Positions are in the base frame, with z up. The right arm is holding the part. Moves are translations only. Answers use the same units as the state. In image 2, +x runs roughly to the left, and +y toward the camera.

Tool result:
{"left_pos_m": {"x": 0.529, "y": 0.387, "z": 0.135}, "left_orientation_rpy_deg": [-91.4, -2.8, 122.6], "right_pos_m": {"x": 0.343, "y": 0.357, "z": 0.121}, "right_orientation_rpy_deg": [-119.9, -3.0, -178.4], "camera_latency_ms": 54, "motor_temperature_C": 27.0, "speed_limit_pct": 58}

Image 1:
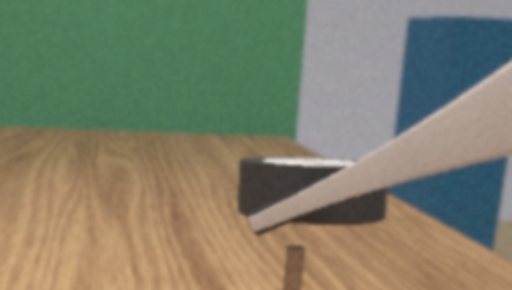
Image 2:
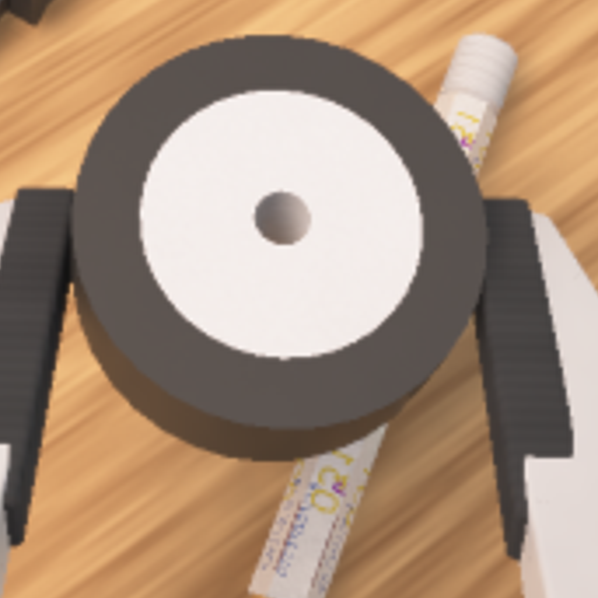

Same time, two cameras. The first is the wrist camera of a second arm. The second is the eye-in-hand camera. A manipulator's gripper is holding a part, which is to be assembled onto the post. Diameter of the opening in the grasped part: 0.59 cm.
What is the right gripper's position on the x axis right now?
0.343 m
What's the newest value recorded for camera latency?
54 ms
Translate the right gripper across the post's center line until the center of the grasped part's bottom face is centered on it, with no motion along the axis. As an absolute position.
{"x": 0.343, "y": 0.353, "z": 0.121}
